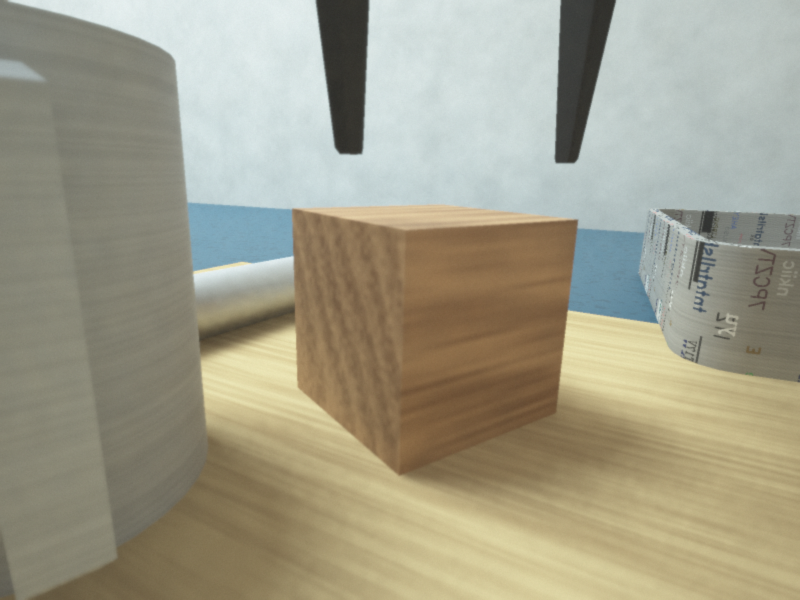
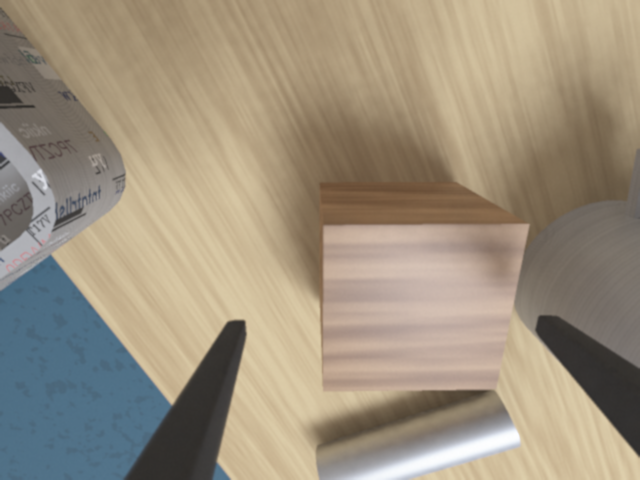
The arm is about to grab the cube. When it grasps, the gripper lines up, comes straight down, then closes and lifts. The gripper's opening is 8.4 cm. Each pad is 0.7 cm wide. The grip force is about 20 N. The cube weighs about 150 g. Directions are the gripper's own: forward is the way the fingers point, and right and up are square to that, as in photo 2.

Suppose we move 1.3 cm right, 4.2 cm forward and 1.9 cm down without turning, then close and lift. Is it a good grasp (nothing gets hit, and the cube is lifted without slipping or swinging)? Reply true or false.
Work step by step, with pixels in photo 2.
Open fingertips: (298, 310) and (502, 307)
Their height above the table: 3.9 cm
Way in: clear.
The fingers overlap it by 2.5 cm from their tips.
Width at the pads: 6.3 cm
Once gripped, the pads press on it head-on.
Weight: about 150 g
Center of mass: (397, 273), 1.3 cm horizontally from the middle of where it's gripped
The pads can hold that.
Answer: true

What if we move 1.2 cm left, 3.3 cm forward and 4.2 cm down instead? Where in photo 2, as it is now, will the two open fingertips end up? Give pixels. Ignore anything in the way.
(236, 372) and (442, 368)

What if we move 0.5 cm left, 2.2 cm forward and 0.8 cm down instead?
(244, 311) and (484, 307)

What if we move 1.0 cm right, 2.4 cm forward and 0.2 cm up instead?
(287, 282) and (528, 279)

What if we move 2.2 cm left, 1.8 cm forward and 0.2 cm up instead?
(187, 293) and (441, 290)

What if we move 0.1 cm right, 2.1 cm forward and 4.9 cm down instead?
(266, 408) and (483, 403)

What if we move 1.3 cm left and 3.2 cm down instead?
(213, 415) and (478, 410)

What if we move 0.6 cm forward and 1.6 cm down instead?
(253, 361) and (516, 356)
